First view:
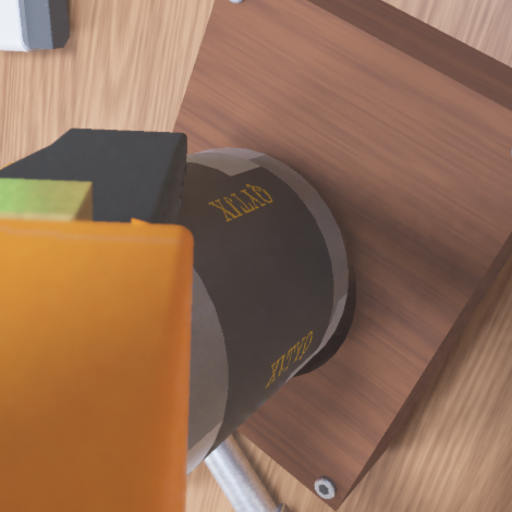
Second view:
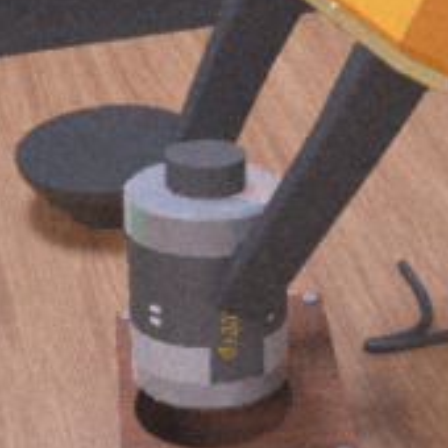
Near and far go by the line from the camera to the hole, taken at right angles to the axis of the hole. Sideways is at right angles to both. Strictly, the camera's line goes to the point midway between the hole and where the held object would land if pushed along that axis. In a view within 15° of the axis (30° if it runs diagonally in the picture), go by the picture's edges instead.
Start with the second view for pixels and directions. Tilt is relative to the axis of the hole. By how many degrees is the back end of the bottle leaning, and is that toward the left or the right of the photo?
4°, toward the right.

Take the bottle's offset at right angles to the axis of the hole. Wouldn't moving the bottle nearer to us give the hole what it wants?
Yes

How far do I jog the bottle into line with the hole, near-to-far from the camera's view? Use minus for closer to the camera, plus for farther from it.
-6 mm

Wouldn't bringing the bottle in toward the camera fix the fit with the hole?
Yes

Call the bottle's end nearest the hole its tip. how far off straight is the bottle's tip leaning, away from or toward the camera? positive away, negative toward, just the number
-8°

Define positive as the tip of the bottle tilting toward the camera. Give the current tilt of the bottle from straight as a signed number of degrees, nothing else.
8

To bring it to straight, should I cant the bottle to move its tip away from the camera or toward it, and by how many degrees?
Tip away from the camera, 8°
